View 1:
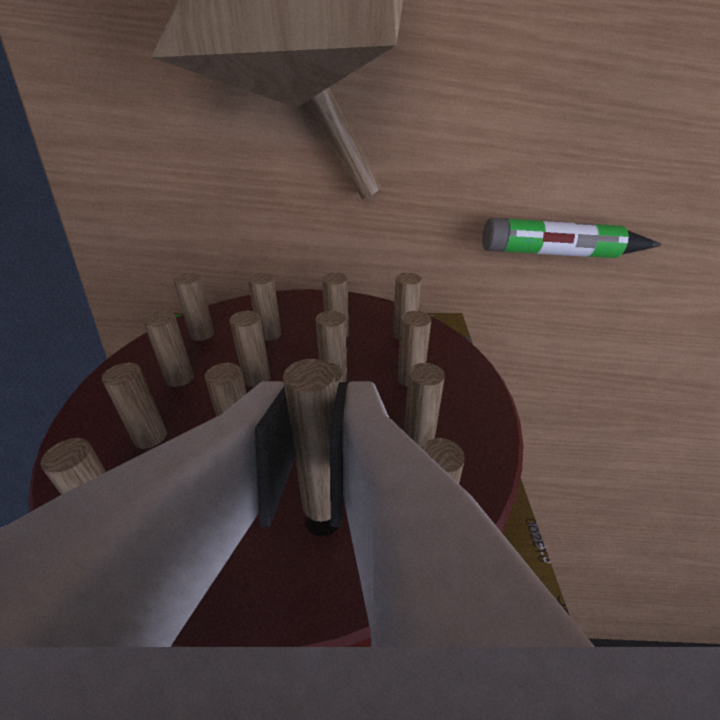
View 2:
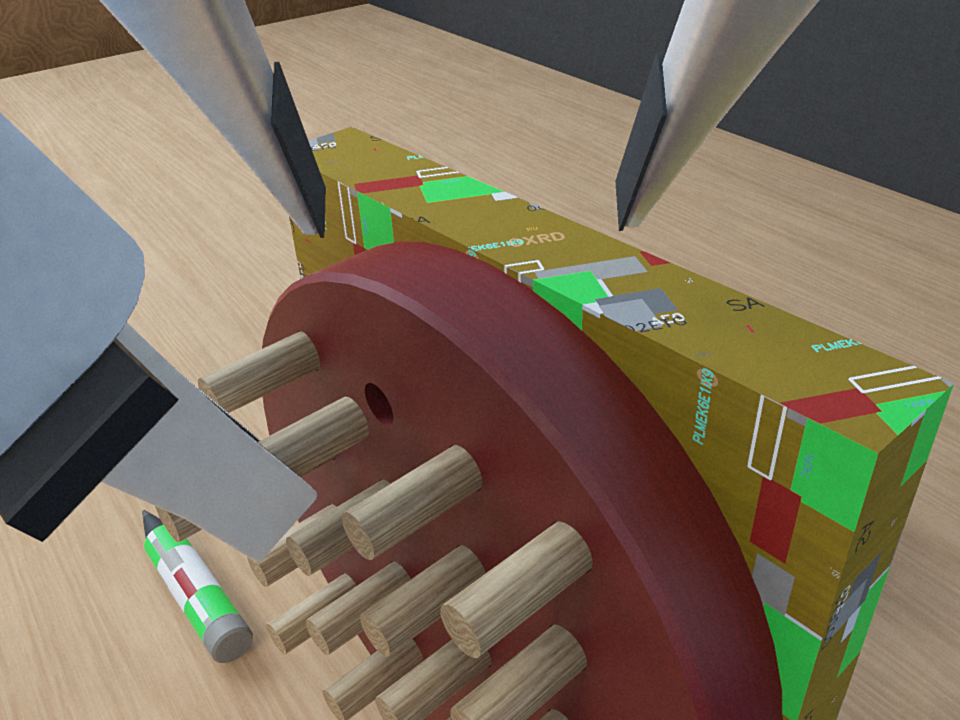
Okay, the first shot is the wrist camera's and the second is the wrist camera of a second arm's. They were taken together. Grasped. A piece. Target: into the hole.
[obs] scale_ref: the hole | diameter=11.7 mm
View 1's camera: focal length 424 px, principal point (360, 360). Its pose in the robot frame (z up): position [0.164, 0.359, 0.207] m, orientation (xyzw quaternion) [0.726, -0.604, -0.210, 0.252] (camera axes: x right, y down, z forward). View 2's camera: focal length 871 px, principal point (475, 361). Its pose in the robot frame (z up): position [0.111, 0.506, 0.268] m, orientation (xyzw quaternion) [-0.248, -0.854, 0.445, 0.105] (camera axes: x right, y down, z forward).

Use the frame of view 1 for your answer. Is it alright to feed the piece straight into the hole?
Yes. It's lined up and straight, so guide it straight in.
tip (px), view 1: (322, 503)
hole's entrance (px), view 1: (323, 517)
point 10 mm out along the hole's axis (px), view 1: (321, 498)
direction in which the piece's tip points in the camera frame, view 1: [0.00, 0.78, 0.62]
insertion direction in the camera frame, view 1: [0.00, 0.79, 0.62]
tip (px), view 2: (354, 417)
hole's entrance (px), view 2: (378, 404)
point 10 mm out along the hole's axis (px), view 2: (344, 422)
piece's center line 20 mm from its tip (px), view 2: (282, 456)
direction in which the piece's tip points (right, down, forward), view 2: [0.75, -0.41, 0.53]
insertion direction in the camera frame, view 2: [0.75, -0.41, 0.52]
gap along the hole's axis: 7.1 mm
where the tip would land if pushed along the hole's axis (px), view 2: (378, 404)
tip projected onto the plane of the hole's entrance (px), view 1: (323, 517)
